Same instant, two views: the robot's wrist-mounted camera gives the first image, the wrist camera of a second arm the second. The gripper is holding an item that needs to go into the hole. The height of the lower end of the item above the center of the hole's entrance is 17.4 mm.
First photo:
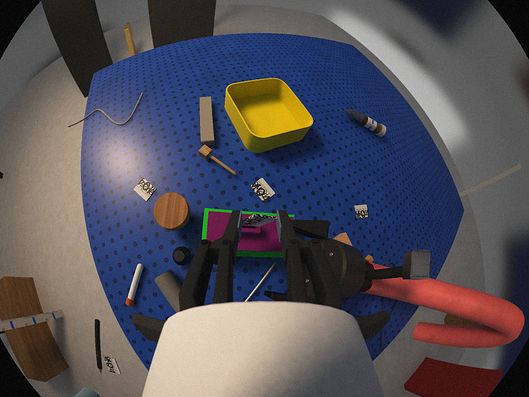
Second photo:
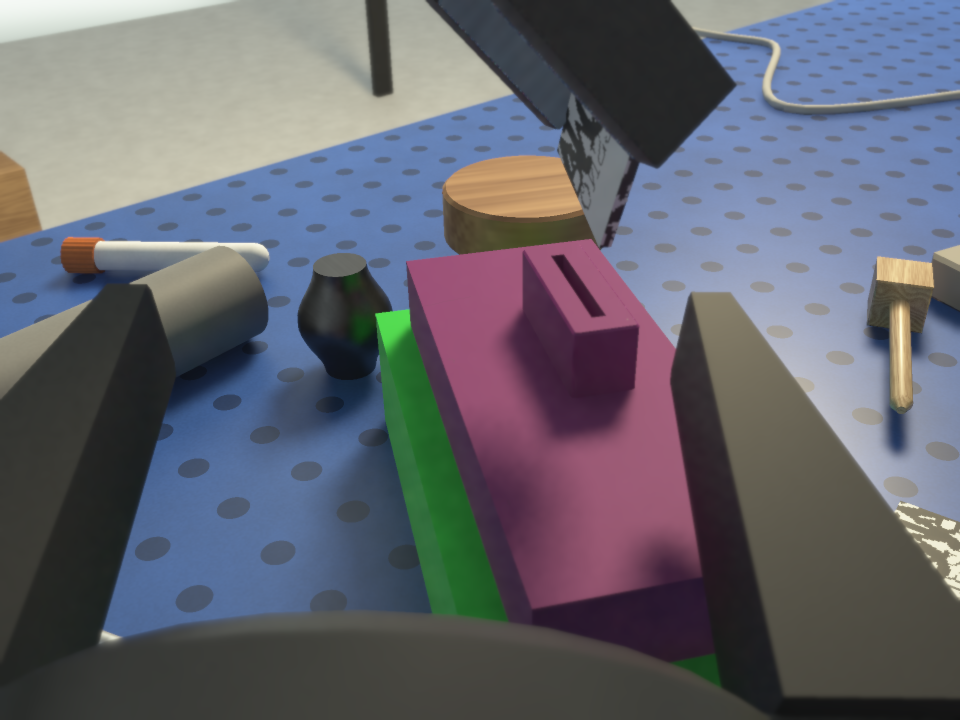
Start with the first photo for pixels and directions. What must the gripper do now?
Tilt the item's upper end 21 degrees left and 4 degrees down in the image, pivoting on its bottom. Roll it 2 degrees clockwise, as seen from its upper end. Shift the item 1.8 mm left. Then slide it straight in.
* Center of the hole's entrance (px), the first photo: [245, 226]
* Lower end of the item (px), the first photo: [249, 224]
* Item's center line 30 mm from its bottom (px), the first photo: [266, 217]
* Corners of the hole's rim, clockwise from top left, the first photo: [234, 224], [256, 226], [256, 228], [234, 227]
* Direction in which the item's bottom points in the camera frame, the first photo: [-0.55, 0.32, 0.77]
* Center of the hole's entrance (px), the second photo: [576, 284]
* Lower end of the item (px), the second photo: [582, 197]
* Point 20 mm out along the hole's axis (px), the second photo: [580, 179]
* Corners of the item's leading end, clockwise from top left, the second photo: [556, 151], [567, 150], [610, 247], [598, 248]
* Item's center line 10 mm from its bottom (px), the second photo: [596, 151]
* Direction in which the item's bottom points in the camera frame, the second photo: [-0.13, 0.62, 0.77]
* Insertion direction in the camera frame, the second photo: [0.02, 0.85, 0.53]
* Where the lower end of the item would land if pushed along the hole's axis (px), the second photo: [579, 288]
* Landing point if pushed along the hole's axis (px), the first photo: [247, 227]
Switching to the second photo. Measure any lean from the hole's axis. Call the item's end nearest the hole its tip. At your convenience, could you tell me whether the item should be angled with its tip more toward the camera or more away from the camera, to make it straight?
Toward
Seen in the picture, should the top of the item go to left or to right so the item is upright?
left
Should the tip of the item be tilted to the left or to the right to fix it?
The tip should be tilted to the right.
